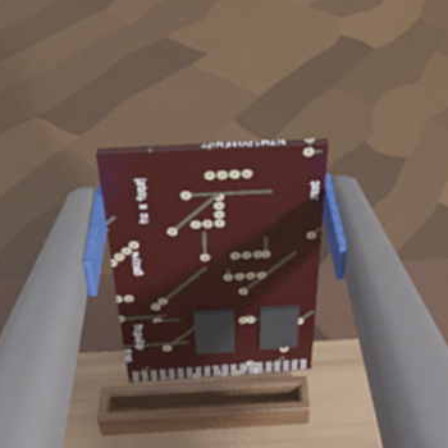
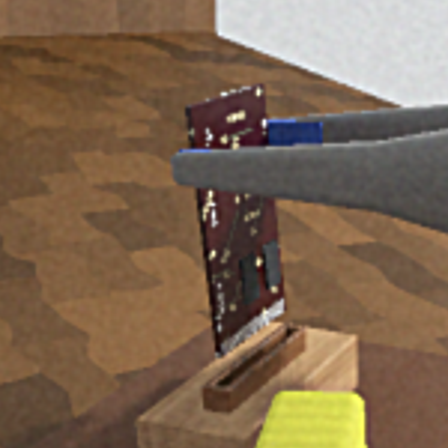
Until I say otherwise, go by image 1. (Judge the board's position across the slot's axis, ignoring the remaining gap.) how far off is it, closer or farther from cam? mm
farther, 2.7 mm

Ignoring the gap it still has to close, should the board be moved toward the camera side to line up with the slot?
Yes

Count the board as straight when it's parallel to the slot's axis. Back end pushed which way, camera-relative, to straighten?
Toward the camera.

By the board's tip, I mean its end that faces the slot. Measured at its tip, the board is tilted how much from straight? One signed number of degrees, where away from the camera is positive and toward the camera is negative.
-5°

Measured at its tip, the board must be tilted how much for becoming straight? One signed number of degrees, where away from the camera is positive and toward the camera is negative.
+5°

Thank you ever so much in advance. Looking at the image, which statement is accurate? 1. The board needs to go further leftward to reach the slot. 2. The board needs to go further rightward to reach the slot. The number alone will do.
1

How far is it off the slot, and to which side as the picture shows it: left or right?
4.3 mm to the right

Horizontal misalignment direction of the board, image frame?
right

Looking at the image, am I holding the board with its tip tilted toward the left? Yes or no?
Yes

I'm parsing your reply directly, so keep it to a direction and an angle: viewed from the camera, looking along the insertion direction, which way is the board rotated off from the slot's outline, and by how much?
counterclockwise 2°

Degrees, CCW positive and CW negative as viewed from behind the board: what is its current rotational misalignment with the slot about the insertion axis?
2°
